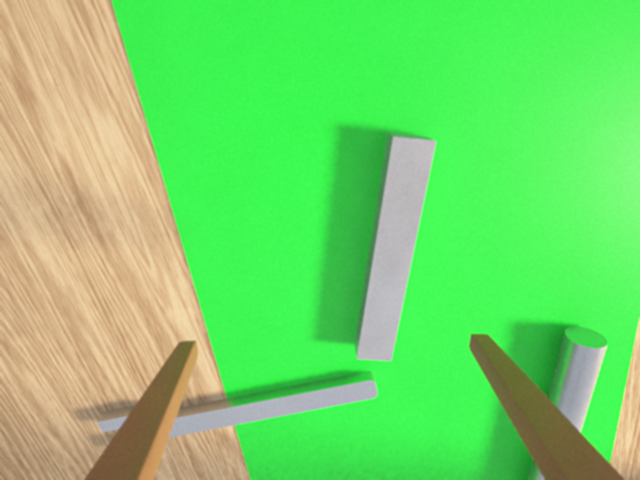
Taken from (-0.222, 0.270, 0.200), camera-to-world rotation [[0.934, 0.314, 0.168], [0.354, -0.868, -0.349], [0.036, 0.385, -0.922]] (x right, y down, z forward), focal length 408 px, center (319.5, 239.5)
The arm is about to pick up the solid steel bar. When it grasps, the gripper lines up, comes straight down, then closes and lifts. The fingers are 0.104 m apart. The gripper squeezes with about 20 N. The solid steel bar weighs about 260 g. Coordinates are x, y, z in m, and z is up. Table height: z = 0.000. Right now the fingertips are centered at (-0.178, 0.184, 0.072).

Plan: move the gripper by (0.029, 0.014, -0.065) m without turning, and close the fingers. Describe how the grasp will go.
It's held firmly, and lifts cleanly.
